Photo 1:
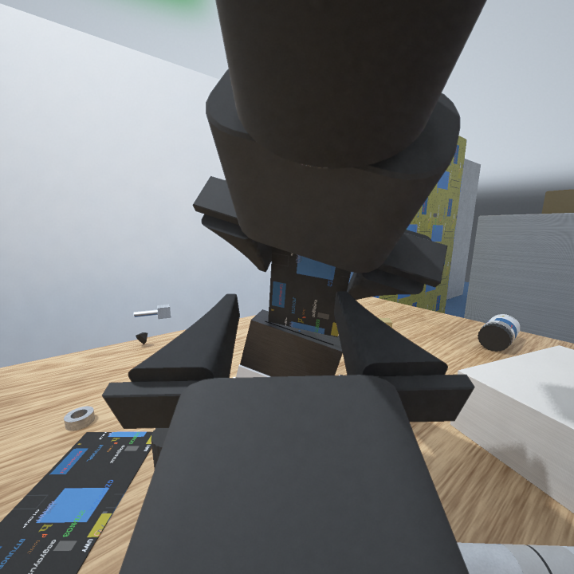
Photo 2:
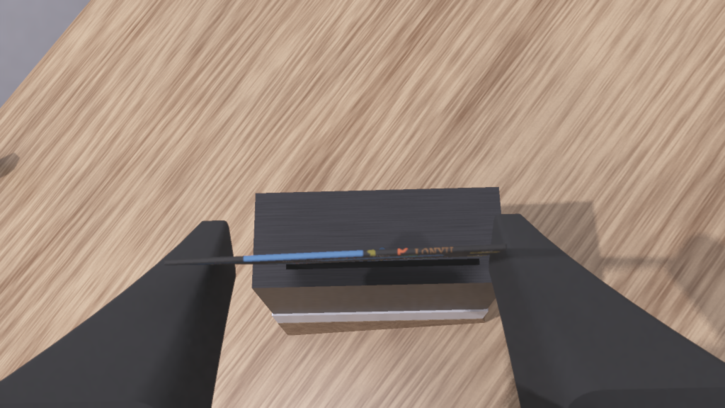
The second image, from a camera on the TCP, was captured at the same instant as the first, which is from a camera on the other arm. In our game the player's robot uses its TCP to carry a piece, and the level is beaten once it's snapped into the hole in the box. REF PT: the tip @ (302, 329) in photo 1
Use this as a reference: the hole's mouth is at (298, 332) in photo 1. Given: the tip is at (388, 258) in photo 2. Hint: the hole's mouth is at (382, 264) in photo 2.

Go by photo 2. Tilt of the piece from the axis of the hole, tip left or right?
Right
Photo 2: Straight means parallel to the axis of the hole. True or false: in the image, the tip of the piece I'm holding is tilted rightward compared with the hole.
True
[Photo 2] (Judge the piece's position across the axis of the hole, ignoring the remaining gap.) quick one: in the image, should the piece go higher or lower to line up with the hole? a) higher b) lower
b
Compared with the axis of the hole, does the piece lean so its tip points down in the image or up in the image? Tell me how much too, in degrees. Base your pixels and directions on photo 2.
14.6° up
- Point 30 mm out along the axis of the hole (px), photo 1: (309, 296)
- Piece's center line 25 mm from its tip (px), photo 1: (305, 300)
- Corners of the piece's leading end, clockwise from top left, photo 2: (298, 260), (480, 252), (480, 255), (298, 264)
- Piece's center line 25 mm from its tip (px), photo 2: (377, 257)
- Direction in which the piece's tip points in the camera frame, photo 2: [0.14, 0.09, 0.99]
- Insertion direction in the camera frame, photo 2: [0.03, 0.34, 0.94]
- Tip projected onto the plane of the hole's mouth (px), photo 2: (388, 261)
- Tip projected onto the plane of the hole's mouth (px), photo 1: (300, 333)
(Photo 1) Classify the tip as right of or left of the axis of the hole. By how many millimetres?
2 mm right
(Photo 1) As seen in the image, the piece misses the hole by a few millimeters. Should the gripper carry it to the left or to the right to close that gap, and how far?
To the left, 2 mm
